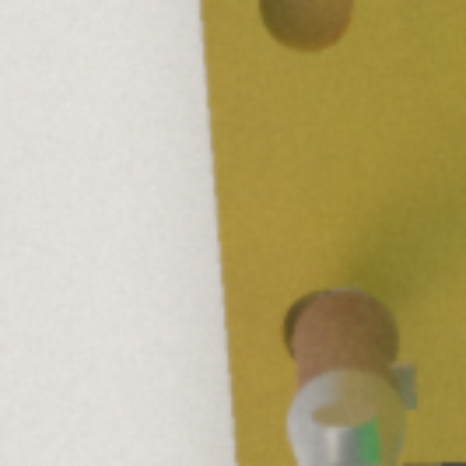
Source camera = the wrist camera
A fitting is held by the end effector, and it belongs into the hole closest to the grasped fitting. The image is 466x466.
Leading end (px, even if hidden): (346, 324)
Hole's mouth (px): (327, 332)
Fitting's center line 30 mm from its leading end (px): (347, 424)
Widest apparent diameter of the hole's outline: 90 px
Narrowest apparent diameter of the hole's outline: 83 px
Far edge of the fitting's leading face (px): (341, 360)
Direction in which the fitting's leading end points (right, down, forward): [-0.08, -0.29, 0.95]
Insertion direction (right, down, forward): [-0.03, -0.30, 0.95]
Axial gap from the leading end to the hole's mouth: 5 mm
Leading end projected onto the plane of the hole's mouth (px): (347, 311)
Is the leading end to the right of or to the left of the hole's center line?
Right
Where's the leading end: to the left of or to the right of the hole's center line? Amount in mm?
Right, 2 mm
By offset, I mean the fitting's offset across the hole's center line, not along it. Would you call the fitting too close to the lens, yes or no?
Yes
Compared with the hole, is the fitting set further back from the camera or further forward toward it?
Further forward
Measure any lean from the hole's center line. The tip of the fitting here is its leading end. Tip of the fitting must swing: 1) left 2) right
2
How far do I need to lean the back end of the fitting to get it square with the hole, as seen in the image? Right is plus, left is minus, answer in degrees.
-2°
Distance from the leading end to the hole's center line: 4 mm
